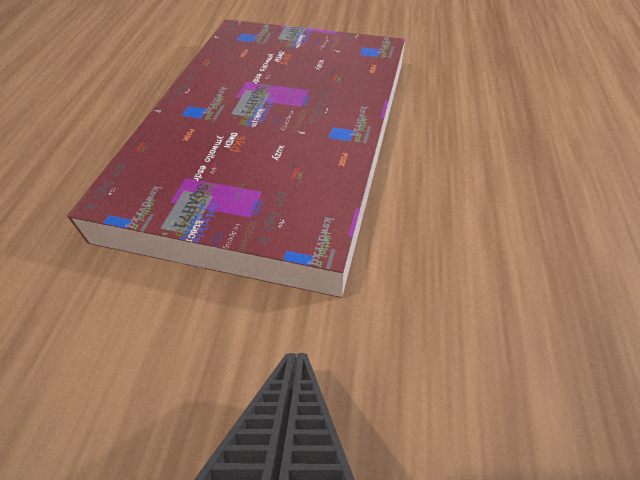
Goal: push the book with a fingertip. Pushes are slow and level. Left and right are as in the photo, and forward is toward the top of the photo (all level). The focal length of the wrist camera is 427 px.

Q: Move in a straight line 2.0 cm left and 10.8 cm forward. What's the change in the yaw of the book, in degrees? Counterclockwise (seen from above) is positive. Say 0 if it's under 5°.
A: 0
